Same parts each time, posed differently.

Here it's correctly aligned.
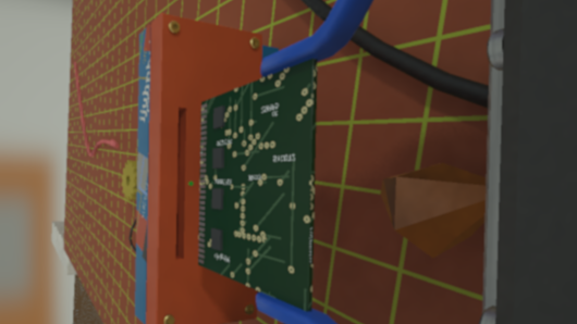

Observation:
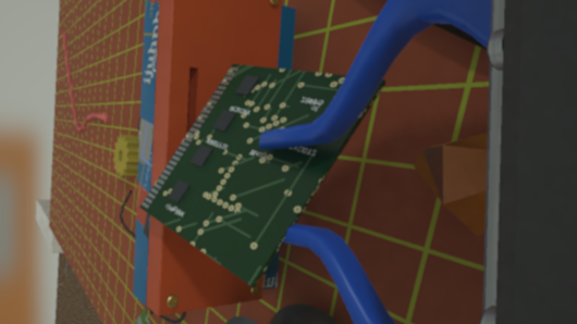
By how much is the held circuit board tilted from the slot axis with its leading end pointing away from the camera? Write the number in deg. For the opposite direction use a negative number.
-10
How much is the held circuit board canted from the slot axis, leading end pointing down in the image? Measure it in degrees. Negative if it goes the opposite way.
-17
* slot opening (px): (189,152)
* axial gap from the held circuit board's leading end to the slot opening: 5 mm

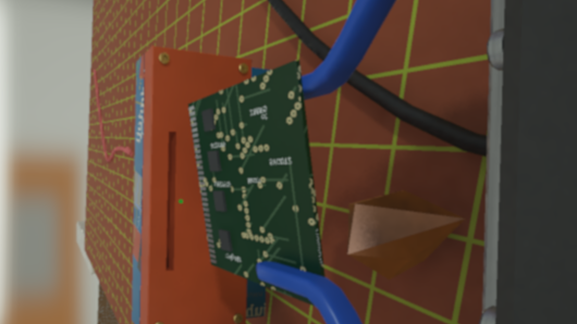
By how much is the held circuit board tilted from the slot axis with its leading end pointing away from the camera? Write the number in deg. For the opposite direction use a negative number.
-4
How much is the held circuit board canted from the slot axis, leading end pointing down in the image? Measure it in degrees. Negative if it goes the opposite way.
0
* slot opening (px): (171,201)
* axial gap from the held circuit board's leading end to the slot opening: 28 mm

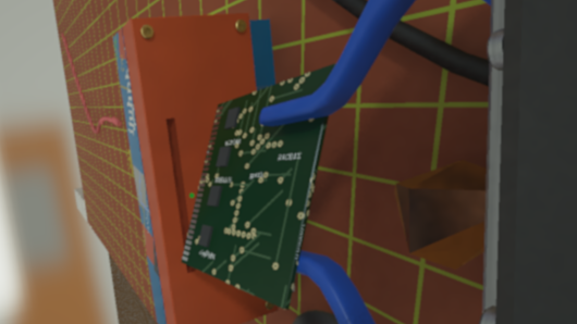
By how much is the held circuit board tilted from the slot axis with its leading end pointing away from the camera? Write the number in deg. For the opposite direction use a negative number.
-2
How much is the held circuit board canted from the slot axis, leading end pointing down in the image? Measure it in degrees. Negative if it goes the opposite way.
5
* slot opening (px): (181,197)
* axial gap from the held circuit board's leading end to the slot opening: 10 mm

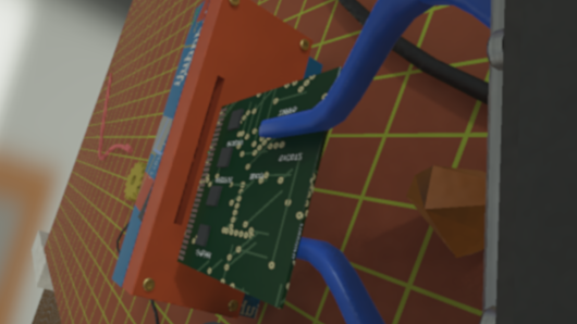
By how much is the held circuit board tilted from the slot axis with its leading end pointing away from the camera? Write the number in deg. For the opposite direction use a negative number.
0
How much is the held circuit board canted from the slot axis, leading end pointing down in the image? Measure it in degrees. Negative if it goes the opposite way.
0
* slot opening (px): (199,149)
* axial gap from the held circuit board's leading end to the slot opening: 9 mm

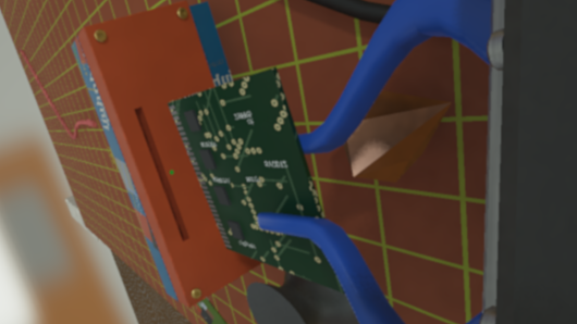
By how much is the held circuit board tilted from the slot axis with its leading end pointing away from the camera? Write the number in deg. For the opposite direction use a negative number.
-1
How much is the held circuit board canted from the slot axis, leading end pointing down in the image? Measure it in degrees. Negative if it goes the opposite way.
-3
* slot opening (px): (162,176)
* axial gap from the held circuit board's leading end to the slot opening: 27 mm

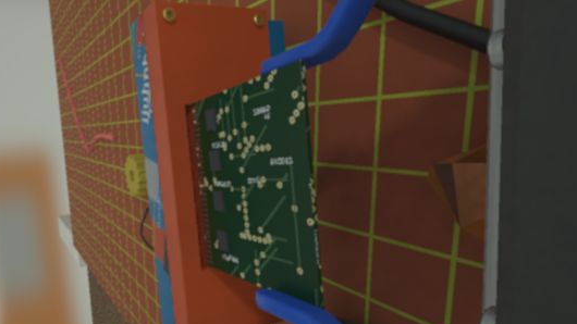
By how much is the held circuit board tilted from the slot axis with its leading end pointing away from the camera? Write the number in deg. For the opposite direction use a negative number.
0
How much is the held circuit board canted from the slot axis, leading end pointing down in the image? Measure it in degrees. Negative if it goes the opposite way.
0
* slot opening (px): (197,187)
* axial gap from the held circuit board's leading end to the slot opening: 2 mm

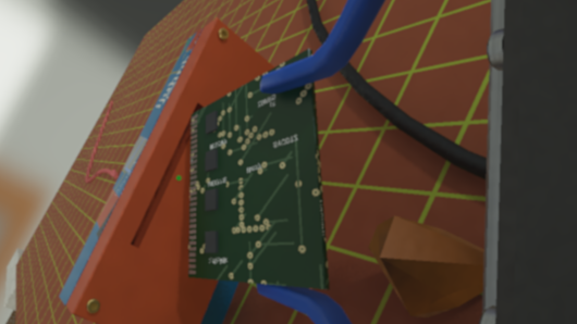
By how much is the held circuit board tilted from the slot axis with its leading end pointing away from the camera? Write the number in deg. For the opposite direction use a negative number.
-7
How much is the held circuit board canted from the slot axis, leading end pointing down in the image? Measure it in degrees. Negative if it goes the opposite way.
9
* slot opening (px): (169,172)
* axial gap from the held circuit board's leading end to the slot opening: 10 mm
